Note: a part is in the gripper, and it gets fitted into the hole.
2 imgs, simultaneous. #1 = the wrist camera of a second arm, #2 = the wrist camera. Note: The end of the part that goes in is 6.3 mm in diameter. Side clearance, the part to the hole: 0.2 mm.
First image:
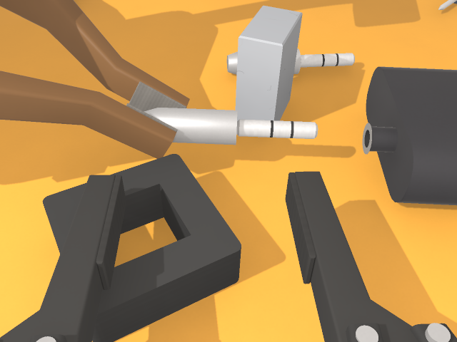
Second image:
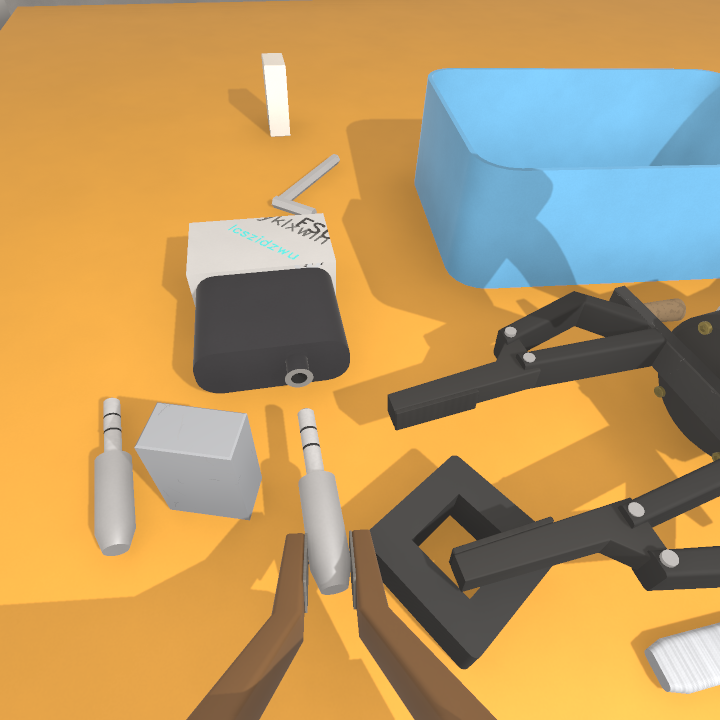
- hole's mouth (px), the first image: (367, 138)
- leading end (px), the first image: (316, 130)
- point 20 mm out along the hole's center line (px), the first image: (314, 136)
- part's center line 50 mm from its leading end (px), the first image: (183, 125)
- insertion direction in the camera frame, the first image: [1.00, 0.05, -0.01]
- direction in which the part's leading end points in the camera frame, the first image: [1.00, 0.04, -0.01]
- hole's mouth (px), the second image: (299, 378)
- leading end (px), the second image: (305, 411)
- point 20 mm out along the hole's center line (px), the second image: (304, 417)
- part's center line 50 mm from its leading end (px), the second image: (326, 536)
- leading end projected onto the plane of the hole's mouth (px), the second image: (299, 373)
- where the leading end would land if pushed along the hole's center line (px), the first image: (369, 133)
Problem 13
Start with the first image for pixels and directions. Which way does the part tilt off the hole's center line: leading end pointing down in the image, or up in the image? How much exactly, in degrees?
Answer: up, 0.4°
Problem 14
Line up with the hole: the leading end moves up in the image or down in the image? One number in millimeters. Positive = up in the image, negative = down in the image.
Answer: -2.1
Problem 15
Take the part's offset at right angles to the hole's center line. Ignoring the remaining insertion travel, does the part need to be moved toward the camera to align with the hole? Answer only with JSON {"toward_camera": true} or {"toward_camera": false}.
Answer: {"toward_camera": false}
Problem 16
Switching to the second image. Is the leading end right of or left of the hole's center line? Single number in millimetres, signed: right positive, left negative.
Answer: 0.5
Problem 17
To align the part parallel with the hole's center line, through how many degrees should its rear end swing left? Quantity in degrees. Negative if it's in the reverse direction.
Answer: 0.7
